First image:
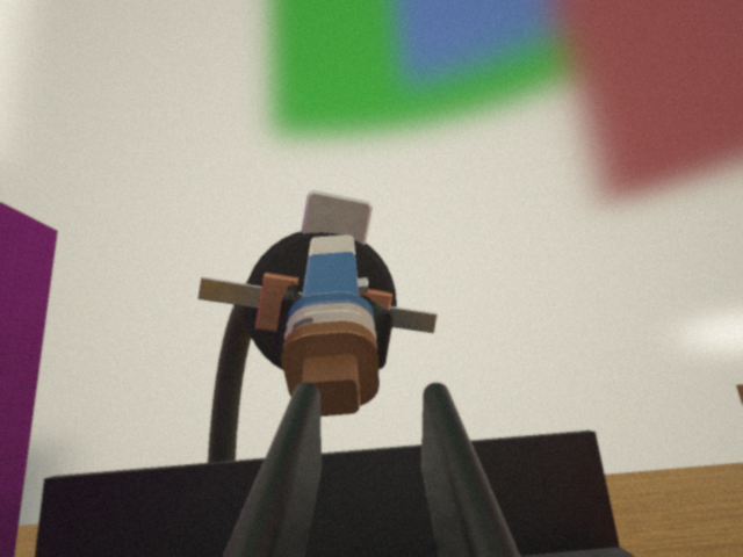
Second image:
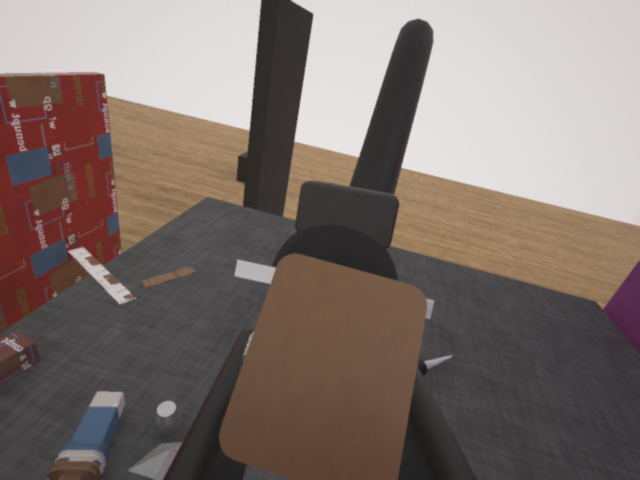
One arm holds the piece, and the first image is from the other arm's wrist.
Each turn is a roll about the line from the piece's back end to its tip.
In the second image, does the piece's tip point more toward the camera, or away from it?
Away
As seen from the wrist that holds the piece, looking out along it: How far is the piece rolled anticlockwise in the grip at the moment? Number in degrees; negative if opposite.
-16
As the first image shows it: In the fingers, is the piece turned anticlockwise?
Yes
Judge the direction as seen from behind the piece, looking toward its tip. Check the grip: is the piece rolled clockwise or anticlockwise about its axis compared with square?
Clockwise
